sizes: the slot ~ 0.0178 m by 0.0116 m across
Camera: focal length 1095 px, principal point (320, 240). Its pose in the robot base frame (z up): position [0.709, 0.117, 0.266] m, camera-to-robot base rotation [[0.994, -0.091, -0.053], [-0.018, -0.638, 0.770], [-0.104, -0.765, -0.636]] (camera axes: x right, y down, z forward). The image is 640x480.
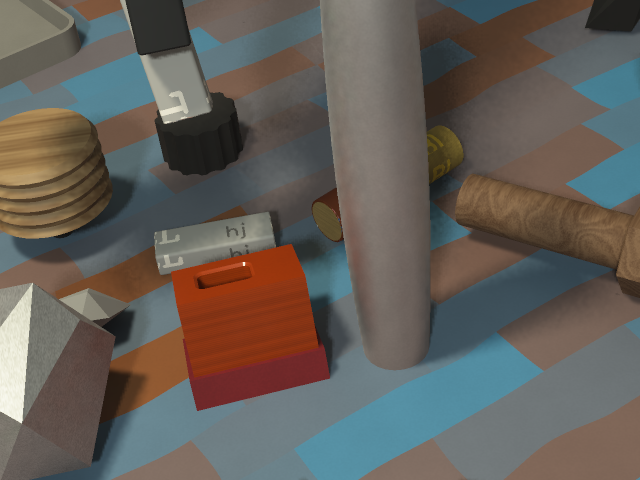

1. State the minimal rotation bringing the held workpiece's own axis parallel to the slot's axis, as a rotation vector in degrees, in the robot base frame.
[-3, 6, -2]
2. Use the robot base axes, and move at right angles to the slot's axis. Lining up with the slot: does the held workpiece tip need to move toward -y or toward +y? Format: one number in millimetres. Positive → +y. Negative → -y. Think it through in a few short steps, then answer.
Move to the right ≈ -0.2 mm, along [0.98, 0.19, 0.01]
Move further from the camera ≈ -12.9 mm, along [-0.18, 0.95, -0.26]
y: -0.2 × 0.19 + -12.9 × 0.95 = -12.3 mm
Answer: -12.3
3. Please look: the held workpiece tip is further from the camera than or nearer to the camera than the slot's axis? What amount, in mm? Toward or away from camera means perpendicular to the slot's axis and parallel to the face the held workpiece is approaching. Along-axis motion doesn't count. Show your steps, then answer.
Tip at (188, 113), slot at (223, 275)
Gap along the axis ≈ 52.2 mm
Pushed straight in, it lands at (221, 259)
Its miss has a component of 16.2 px further from the camera
Scale that way ≈ 1.26 px/mm
Offset = 16.2 / 1.26 = 12.9 mm
Answer: 12.9 mm further
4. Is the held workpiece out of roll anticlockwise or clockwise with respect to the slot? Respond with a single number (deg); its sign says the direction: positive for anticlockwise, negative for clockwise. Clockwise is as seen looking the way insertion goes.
-9
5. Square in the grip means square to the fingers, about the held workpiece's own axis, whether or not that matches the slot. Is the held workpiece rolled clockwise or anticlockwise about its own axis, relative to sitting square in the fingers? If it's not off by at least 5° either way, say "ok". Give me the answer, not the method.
clockwise
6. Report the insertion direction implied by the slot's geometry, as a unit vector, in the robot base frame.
[0.06, -0.26, -0.96]
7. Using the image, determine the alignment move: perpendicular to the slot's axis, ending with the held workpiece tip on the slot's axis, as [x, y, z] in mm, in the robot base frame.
[2.2, -12.3, 3.4]
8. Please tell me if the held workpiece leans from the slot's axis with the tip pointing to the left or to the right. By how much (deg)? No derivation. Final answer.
6° right
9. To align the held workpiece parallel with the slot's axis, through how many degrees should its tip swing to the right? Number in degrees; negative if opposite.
-6
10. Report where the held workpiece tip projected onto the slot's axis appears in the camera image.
(190, 125)
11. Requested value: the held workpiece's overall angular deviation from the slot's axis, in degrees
6
